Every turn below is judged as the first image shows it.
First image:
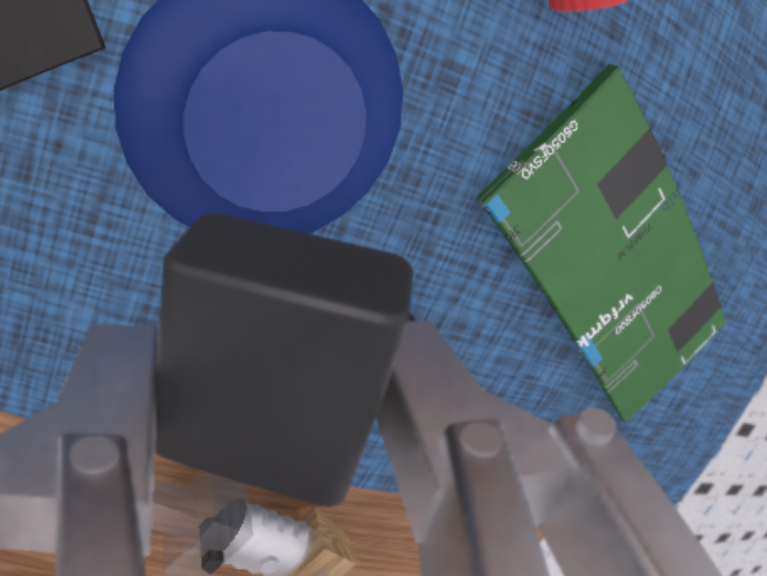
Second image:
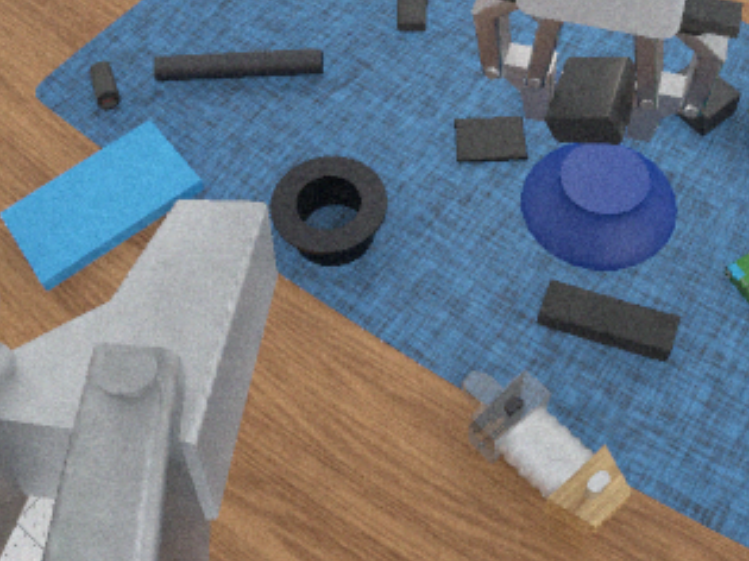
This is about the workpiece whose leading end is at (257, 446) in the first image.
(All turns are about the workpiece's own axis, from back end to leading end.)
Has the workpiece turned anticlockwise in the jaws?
No
